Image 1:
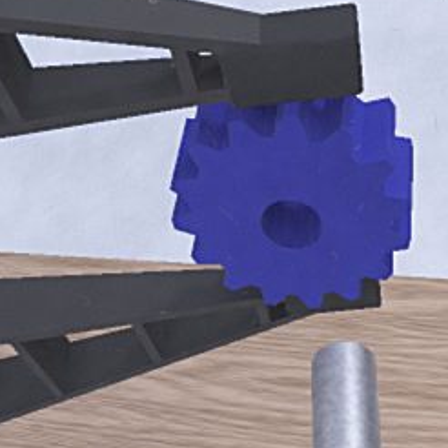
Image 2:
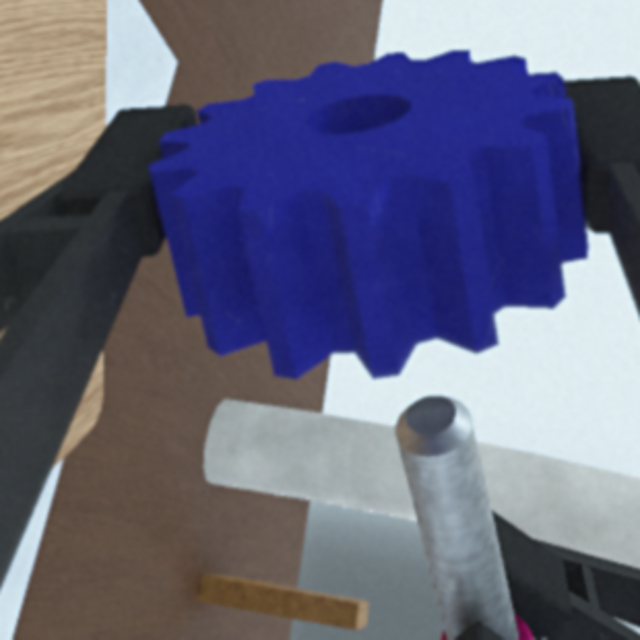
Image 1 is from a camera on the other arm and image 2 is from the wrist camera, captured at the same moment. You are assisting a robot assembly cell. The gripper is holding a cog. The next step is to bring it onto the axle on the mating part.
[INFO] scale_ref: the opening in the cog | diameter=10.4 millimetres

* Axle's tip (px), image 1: (343, 355)
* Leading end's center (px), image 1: (291, 225)
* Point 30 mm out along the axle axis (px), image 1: (337, 217)
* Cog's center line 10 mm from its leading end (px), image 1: (296, 183)
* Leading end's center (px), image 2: (383, 249)
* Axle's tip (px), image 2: (430, 414)
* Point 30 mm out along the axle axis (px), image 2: (381, 200)
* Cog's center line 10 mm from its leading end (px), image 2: (366, 158)
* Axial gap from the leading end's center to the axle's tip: 29.0 mm
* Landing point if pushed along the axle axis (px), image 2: (434, 467)
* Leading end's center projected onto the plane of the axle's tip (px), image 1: (290, 359)
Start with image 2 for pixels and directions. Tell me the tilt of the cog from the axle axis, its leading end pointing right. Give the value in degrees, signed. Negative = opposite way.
-3
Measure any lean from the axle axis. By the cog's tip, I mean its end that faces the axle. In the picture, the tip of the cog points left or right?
left
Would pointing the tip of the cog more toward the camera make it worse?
Yes
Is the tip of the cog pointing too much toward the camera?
Yes
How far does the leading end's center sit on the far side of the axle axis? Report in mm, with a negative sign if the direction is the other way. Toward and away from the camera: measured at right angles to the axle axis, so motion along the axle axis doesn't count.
-7.7
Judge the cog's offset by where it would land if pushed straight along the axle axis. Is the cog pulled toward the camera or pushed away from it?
pulled
